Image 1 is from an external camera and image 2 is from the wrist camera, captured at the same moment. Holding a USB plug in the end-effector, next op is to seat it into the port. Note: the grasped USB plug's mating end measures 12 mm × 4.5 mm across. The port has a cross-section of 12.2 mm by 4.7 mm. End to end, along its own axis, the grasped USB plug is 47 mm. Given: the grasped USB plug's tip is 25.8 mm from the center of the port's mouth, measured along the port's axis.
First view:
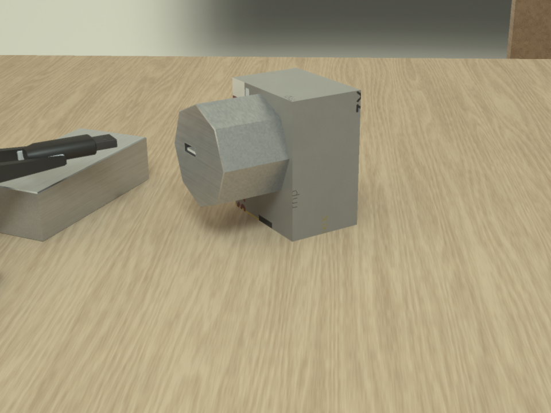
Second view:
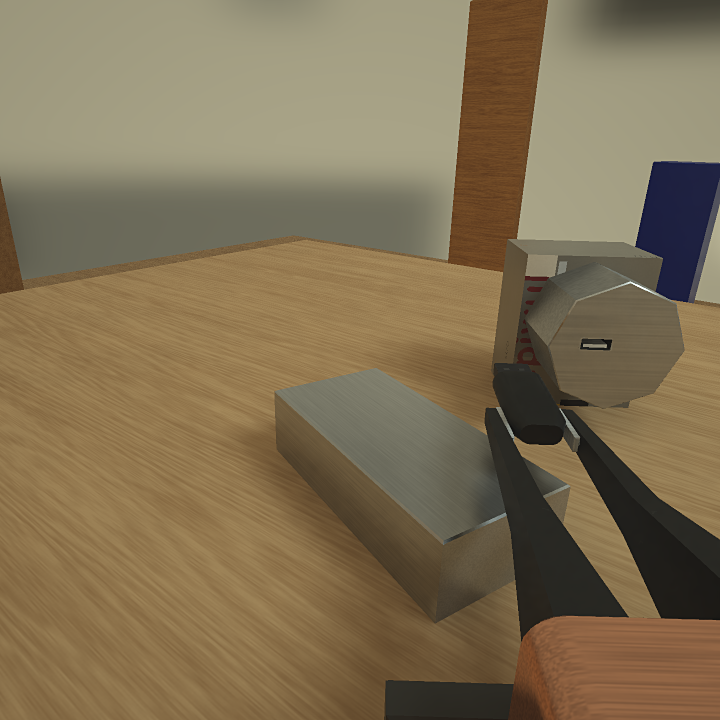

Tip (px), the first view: (113, 140)
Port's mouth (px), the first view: (189, 149)
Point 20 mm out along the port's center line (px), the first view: (154, 156)
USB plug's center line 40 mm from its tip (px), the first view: (39, 153)
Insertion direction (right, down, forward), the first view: [0.85, -0.20, 0.49]
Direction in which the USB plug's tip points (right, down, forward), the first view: [0.87, -0.20, 0.45]
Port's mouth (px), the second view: (596, 344)
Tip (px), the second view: (510, 368)
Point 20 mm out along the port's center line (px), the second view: (616, 363)
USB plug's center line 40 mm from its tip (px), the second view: (535, 422)
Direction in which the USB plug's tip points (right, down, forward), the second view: [0.07, -0.38, 0.92]
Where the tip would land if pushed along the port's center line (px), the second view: (495, 344)
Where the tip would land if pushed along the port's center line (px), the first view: (157, 132)
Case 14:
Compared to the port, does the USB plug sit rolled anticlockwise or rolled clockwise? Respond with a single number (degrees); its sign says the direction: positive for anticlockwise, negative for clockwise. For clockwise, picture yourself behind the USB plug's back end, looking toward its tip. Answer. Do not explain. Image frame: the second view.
1
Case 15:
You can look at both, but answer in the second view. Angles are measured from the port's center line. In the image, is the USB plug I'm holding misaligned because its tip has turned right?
Yes
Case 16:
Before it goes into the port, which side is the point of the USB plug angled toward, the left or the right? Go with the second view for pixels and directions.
It's angled toward the right.
